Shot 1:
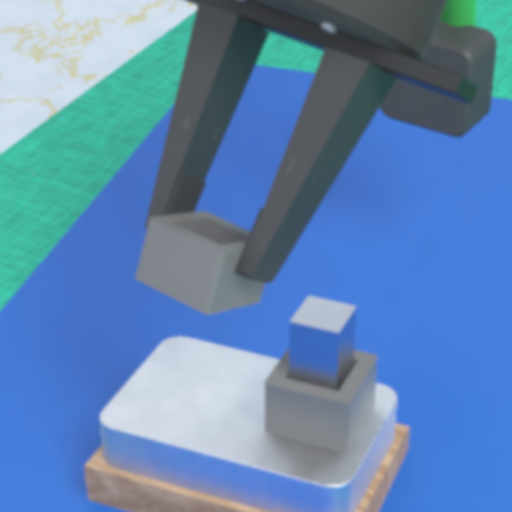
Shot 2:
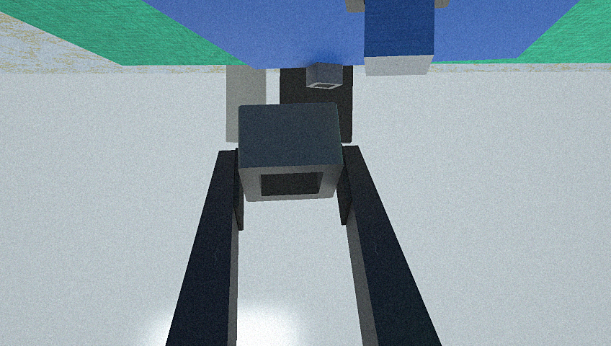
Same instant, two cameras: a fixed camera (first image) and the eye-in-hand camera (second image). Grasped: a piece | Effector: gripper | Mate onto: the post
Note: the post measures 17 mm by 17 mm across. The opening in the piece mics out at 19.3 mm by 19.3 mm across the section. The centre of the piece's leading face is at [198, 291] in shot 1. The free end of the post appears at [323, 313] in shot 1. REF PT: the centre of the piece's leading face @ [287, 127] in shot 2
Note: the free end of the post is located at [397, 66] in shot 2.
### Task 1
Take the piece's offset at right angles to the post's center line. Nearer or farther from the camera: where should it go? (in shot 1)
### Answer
farther

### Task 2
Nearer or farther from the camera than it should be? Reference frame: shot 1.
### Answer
nearer

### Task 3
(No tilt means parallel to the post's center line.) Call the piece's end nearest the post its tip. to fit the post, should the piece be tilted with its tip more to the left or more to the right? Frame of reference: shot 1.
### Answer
right

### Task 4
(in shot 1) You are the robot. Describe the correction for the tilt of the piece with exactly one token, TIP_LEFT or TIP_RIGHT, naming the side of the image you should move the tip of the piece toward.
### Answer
TIP_RIGHT

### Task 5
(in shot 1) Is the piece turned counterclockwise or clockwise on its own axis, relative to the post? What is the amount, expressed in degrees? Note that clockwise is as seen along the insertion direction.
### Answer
Clockwise, 13°

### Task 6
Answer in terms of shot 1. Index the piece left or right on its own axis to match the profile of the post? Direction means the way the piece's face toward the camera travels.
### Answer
Right

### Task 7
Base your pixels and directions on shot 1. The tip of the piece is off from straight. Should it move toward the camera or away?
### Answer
away

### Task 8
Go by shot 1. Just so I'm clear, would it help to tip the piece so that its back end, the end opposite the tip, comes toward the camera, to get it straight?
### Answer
Yes

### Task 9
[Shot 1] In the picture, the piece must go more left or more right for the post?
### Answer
More right
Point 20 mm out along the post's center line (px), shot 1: [324, 261]
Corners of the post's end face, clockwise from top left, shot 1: [308, 295], [356, 306], [338, 332], [289, 321]
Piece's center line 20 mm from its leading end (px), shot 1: [213, 232]
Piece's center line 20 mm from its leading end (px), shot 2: [290, 183]
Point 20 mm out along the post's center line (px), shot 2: [395, 140]
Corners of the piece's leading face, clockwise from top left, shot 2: [237, 104], [337, 101], [327, 145], [245, 148]
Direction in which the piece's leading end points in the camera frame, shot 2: [-0.07, -0.92, 0.38]
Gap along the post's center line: 12.9 mm
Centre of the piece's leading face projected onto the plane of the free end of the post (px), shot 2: [288, 89]
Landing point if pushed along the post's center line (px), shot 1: [199, 324]
